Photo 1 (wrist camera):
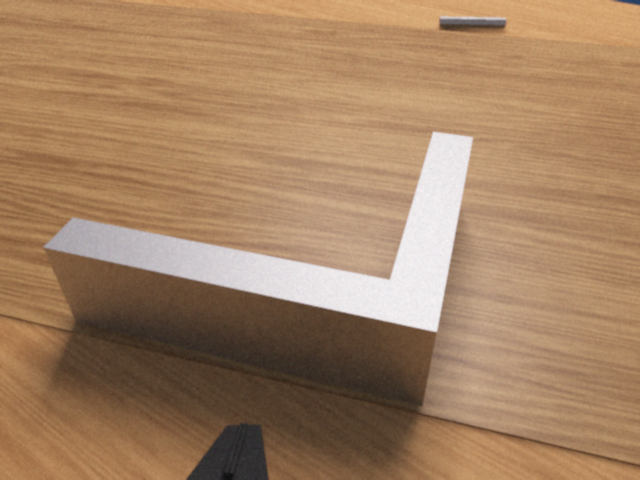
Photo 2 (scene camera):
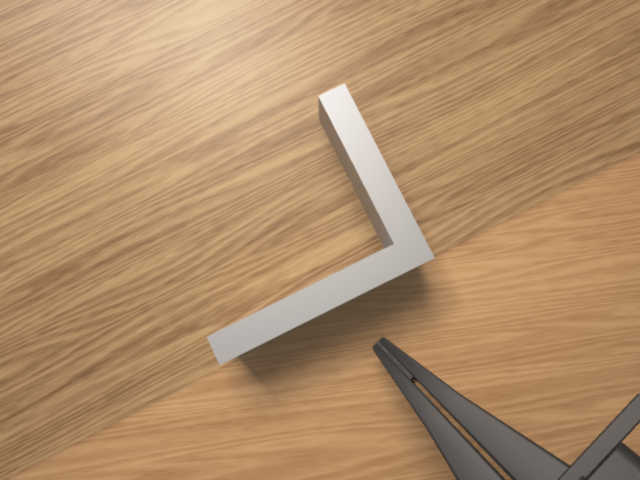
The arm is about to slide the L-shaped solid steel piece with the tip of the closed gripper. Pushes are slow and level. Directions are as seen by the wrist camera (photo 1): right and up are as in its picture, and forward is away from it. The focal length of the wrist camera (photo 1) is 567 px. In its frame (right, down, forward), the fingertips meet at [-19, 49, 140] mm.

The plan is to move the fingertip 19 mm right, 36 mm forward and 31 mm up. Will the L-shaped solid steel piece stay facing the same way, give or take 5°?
Yes.
